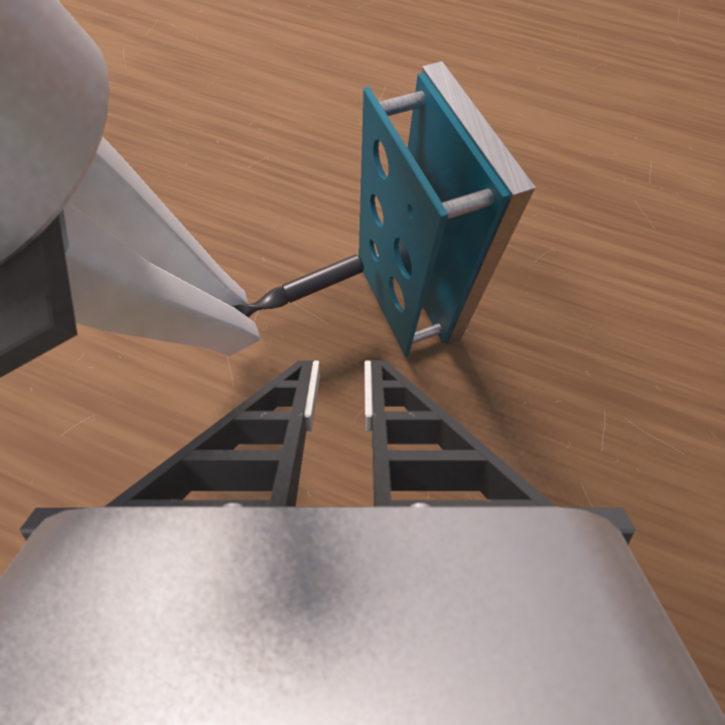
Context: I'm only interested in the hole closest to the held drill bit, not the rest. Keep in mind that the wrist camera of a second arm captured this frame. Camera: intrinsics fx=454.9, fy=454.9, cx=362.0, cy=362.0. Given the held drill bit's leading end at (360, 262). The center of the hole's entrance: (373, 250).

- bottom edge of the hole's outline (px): (376, 260)
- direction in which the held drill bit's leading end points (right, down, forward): [0.90, -0.41, 0.15]
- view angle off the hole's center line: 74°
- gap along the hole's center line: 8.1 mm
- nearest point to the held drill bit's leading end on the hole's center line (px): (356, 255)
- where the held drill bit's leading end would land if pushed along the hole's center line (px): (377, 257)

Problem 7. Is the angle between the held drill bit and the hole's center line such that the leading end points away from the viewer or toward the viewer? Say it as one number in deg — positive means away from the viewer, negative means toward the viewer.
-1

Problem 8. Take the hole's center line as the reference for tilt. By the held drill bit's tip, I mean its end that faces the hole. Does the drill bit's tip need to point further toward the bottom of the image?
Yes

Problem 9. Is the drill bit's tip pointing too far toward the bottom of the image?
No

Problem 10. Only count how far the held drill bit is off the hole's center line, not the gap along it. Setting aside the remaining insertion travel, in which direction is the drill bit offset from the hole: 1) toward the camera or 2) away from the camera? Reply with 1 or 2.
1

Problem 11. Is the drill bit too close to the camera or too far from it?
Too close

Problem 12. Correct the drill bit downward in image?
No

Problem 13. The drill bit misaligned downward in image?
Yes
